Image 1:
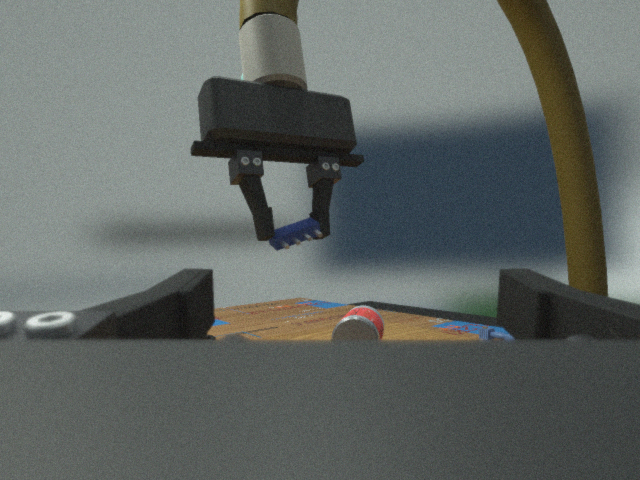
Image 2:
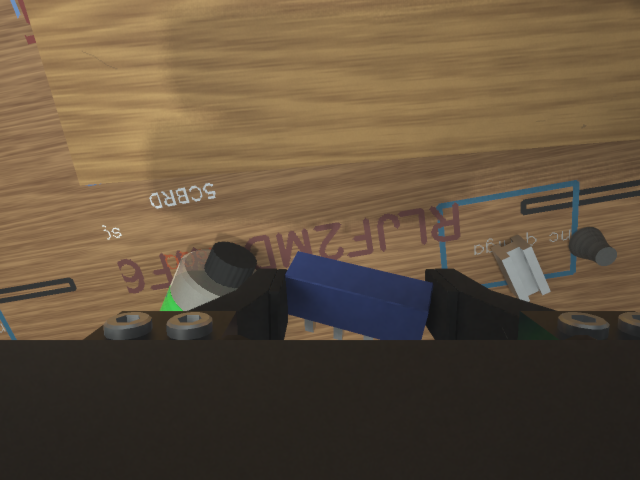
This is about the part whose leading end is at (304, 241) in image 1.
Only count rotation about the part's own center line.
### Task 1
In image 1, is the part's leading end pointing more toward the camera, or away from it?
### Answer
toward
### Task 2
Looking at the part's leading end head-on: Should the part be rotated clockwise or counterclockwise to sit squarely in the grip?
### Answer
clockwise
